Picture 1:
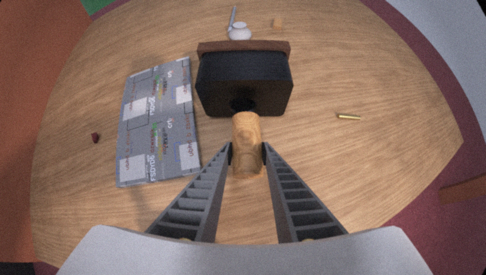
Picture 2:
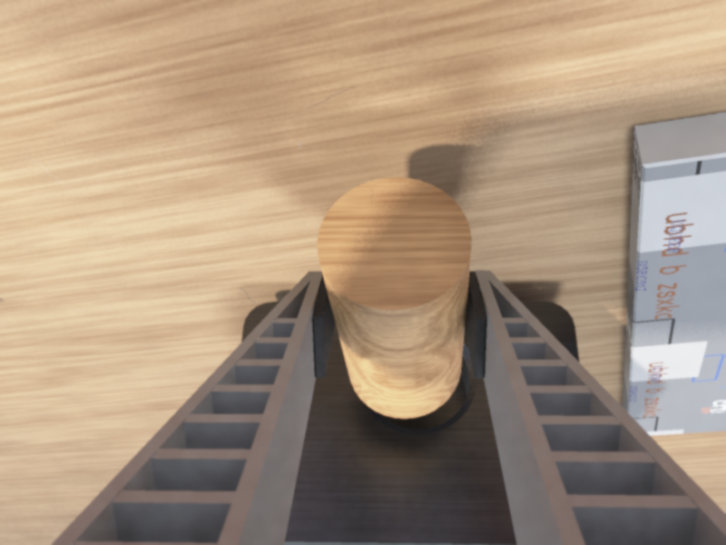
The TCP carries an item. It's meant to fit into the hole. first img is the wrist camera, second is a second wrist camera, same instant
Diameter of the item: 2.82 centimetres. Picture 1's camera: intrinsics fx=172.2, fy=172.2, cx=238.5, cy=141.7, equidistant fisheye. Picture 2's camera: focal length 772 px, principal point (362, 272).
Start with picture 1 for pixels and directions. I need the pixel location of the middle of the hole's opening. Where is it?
(242, 106)
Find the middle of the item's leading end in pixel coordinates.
(245, 118)
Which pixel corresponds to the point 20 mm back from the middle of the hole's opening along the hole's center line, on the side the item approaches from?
(242, 122)
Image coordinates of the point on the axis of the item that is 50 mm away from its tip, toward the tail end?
(247, 166)
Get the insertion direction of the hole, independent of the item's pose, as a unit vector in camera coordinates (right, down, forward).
[0.01, -0.93, 0.36]
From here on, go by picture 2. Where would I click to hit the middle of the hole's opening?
(417, 376)
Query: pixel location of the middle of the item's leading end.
(404, 363)
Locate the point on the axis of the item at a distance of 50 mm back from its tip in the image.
(396, 266)
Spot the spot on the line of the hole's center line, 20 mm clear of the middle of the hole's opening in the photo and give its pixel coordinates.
(418, 346)
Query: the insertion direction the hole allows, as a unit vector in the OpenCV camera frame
[0.04, 0.48, 0.88]
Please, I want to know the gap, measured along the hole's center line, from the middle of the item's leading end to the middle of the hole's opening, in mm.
17.4 mm
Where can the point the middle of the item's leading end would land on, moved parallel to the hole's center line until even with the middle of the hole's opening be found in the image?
(404, 388)
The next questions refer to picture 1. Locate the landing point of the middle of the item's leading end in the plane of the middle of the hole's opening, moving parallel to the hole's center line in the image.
(245, 104)
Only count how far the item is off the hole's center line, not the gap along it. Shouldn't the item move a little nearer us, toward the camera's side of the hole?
No
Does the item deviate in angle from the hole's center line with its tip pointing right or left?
Left
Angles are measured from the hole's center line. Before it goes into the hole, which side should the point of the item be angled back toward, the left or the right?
It should be angled back toward the right.
